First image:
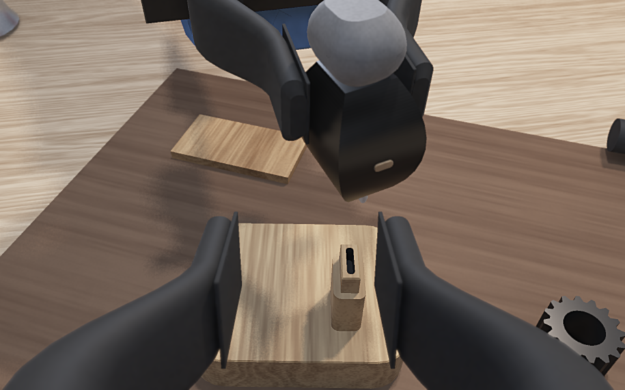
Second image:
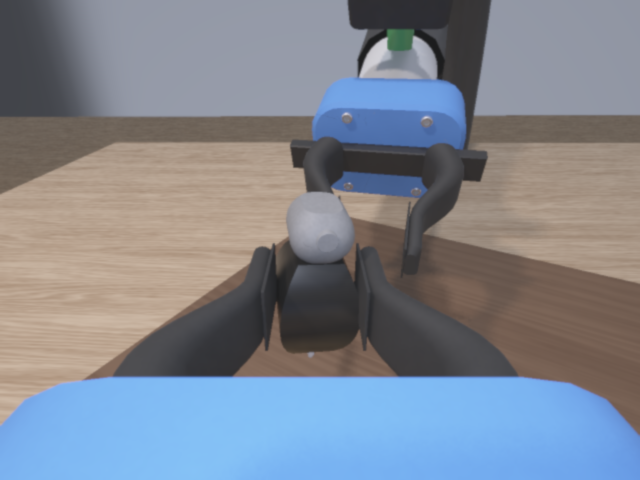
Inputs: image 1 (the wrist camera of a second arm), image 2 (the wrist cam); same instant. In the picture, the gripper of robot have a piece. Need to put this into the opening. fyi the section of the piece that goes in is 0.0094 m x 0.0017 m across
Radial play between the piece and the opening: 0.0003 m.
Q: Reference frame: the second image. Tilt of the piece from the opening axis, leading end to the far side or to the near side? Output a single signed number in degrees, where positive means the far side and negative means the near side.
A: +2

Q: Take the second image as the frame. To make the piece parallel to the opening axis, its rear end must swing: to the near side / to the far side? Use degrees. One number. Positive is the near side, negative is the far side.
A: -2

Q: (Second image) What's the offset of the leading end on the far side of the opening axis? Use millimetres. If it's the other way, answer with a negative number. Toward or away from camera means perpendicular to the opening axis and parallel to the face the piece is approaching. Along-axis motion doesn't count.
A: 0.0

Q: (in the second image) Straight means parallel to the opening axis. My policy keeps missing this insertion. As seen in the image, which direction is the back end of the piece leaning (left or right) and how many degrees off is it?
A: Right, 5 degrees

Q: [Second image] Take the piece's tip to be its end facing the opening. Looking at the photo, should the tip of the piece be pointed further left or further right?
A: It should be pointed further right.

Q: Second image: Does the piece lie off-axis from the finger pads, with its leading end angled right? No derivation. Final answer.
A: No

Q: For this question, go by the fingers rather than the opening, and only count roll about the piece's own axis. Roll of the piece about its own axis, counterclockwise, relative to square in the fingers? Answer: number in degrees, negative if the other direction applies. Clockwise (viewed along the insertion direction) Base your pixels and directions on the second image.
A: +9

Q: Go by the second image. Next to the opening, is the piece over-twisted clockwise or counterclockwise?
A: counterclockwise
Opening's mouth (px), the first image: [350, 260]
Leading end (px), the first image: [357, 193]
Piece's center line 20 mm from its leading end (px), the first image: [356, 130]
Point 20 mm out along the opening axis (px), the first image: [355, 212]
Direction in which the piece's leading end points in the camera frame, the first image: [0.07, 0.72, 0.69]
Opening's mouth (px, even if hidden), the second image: [310, 406]
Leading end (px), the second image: [308, 348]
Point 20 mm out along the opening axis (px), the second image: [309, 364]
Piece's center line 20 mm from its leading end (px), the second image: [313, 297]
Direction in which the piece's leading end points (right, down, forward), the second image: [-0.07, 0.87, 0.48]
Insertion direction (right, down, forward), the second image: [0.01, 0.89, 0.46]
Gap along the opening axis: 26.9 mm
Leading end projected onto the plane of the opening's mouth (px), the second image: [310, 406]
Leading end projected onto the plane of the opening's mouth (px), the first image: [350, 260]

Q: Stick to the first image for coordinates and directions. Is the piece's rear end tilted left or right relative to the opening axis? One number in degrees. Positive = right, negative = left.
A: -5

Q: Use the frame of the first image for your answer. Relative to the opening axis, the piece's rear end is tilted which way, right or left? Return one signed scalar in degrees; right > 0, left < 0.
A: -5
